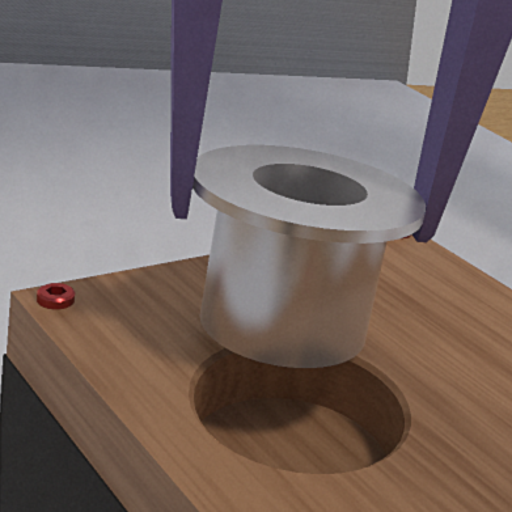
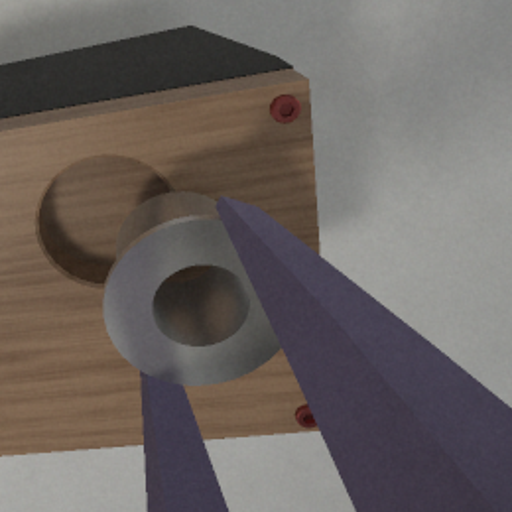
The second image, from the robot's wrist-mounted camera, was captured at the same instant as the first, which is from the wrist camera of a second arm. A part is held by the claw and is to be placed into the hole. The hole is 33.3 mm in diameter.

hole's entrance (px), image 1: (301, 399)
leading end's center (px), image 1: (283, 324)
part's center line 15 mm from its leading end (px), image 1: (299, 243)
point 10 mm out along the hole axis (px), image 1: (312, 344)
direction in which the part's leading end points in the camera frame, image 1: [-0.20, 0.94, 0.28]
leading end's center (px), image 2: (177, 247)
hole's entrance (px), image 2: (107, 224)
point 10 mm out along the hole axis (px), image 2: (109, 241)
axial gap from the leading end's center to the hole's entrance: 3 mm
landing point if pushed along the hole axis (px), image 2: (175, 241)
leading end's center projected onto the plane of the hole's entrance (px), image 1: (280, 341)

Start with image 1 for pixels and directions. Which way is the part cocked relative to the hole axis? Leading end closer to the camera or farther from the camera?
closer

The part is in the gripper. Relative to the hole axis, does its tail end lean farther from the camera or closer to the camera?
farther

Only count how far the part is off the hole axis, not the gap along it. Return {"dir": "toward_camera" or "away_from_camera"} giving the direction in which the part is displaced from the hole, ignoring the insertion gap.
{"dir": "away_from_camera"}

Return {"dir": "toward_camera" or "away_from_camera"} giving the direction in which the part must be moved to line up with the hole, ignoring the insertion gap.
{"dir": "toward_camera"}
